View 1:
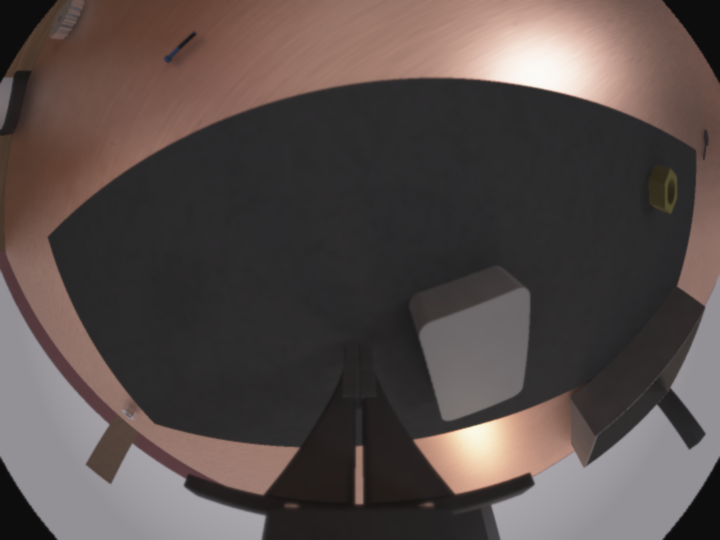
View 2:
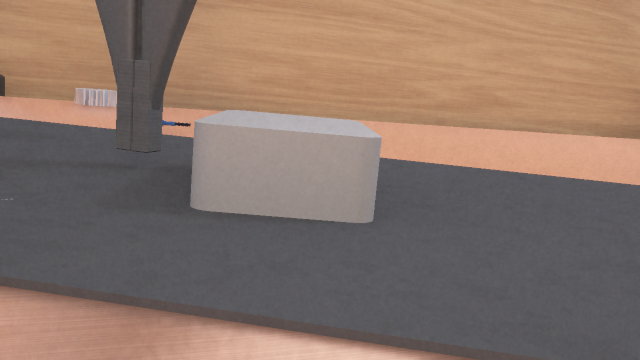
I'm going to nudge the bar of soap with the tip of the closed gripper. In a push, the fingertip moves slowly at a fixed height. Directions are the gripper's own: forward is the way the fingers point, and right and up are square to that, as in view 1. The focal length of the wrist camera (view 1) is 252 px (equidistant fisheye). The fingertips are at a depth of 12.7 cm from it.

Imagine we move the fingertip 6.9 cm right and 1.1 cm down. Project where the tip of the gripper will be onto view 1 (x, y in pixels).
(475, 357)

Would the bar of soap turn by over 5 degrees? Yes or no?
Yes
